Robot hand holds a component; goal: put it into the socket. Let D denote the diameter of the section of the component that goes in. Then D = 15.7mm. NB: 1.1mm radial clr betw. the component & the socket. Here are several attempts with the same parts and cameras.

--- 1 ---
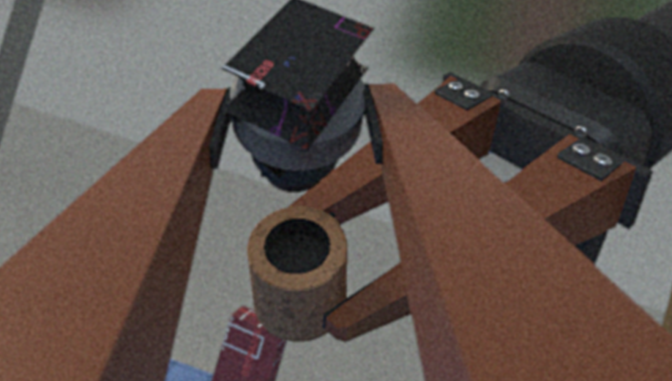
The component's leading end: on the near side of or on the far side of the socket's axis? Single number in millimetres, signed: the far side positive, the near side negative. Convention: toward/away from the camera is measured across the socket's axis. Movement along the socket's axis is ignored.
2.6
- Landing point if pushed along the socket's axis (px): (297, 236)

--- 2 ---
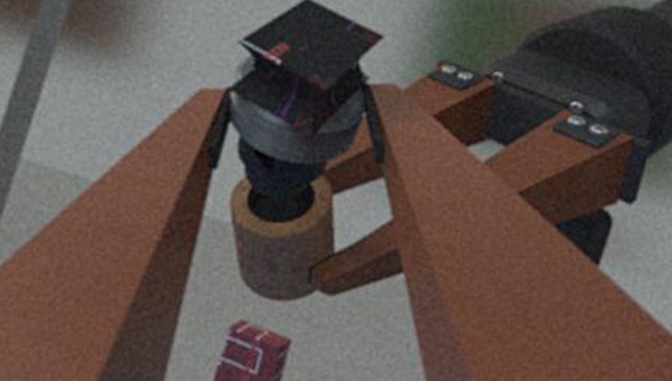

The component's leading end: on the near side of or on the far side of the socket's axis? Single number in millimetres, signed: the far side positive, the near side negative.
-6.6
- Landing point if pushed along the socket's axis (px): (279, 216)
